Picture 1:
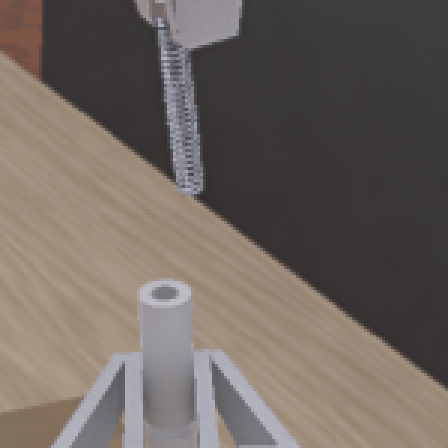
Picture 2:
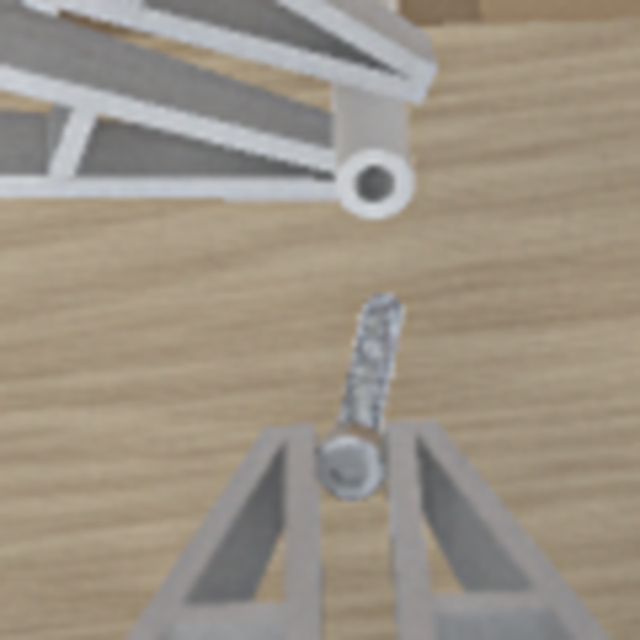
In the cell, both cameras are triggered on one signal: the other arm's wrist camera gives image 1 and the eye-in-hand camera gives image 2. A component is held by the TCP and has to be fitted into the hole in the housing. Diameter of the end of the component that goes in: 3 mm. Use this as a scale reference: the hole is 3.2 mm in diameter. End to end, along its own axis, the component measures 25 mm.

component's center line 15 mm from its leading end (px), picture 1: (177, 72)

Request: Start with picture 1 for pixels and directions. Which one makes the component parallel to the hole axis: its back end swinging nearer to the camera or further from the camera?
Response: further

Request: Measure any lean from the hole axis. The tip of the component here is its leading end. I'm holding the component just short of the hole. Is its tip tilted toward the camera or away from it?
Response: Away from the camera.
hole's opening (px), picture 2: (374, 184)
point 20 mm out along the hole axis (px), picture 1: (157, 132)
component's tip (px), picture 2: (383, 309)
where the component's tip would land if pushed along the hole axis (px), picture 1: (193, 284)
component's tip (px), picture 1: (190, 188)
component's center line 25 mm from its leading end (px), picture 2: (350, 471)

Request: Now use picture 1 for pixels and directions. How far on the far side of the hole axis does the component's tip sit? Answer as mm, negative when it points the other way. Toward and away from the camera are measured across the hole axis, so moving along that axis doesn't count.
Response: +1.6
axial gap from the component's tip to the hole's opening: 12.4 mm
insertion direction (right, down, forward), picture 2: [0.00, -0.50, 0.87]

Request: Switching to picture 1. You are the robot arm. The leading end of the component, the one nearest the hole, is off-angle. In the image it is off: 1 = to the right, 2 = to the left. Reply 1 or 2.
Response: 1

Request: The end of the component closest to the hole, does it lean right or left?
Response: It leans right.
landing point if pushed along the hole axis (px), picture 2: (377, 225)
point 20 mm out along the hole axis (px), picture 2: (384, 323)
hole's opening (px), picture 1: (164, 292)

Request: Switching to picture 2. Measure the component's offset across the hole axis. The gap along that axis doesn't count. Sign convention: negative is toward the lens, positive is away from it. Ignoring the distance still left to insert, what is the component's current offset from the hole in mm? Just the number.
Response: 3.7

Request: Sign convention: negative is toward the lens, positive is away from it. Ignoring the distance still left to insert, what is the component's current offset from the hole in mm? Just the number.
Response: 3.7
